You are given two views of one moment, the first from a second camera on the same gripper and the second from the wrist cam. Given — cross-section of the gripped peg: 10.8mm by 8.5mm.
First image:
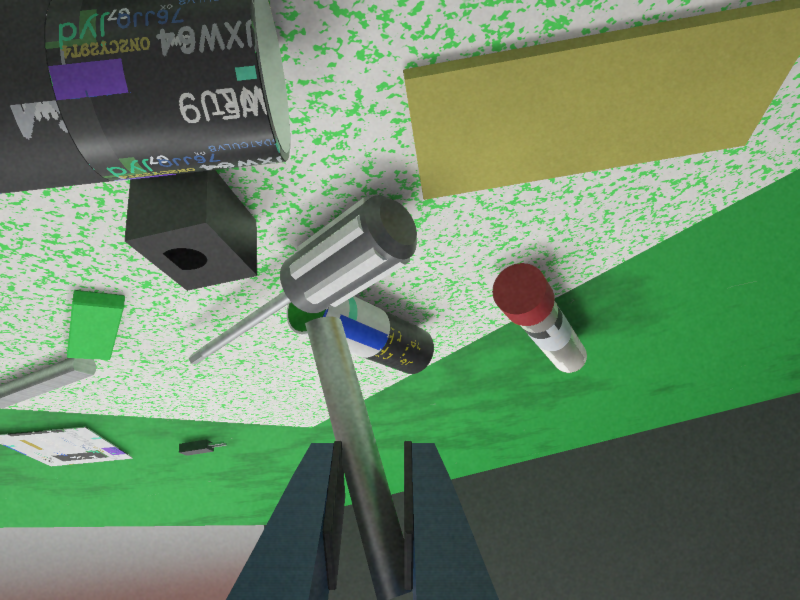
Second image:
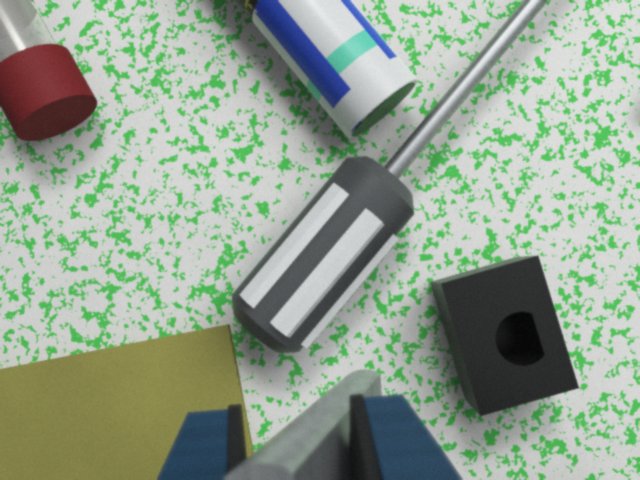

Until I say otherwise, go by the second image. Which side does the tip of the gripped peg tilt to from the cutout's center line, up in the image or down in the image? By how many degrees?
0 degrees
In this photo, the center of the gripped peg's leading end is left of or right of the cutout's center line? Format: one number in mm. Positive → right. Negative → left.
-35.1
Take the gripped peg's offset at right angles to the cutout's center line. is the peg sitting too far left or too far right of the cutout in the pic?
too far left
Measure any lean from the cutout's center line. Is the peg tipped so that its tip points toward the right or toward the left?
Its tip points toward the right.
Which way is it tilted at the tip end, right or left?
right
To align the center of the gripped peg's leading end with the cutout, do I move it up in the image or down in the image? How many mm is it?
up, 8.4 mm
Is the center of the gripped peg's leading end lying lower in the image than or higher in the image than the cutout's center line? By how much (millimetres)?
lower, 8.4 mm
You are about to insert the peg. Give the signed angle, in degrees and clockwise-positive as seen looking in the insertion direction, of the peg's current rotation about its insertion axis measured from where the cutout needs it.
+12°
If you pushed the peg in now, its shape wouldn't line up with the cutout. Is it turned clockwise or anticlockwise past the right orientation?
It's turned clockwise past it.
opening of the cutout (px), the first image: [184, 259]
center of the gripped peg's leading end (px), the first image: [319, 327]
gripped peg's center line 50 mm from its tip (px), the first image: [376, 537]
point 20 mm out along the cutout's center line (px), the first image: [181, 327]
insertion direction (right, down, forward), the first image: [-0.11, -0.90, 0.43]
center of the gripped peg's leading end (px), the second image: [365, 399]
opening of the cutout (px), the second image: [522, 338]
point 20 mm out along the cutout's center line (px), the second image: [550, 349]
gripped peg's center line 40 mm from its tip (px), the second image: [316, 458]
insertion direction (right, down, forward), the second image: [0.03, 0.04, 1.00]
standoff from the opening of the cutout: 26.5 mm
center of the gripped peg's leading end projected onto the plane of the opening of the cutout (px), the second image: [361, 376]
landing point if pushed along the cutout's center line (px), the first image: [314, 234]
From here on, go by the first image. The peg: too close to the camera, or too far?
Too close
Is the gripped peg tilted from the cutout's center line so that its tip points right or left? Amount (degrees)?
left, 10 degrees
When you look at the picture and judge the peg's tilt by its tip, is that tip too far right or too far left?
The tip is too far left.
